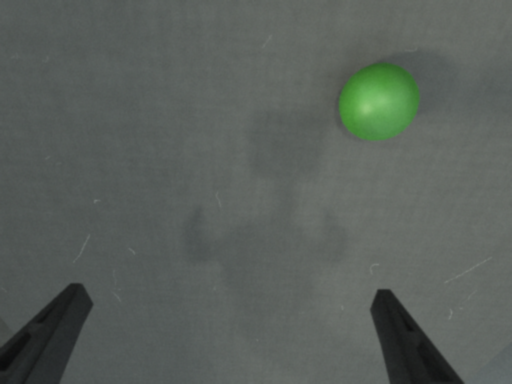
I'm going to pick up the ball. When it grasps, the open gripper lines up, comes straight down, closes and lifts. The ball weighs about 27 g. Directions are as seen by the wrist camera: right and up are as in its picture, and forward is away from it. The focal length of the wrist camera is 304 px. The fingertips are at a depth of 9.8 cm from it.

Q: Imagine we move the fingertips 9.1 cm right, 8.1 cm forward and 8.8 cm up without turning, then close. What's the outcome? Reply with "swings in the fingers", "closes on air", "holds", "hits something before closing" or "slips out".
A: holds

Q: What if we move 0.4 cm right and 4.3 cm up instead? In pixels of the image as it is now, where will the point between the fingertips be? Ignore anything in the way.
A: (241, 164)

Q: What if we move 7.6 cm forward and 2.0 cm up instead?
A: (241, 215)

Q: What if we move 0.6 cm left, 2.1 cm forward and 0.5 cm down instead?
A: (220, 289)

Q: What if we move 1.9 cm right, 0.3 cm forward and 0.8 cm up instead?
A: (287, 268)
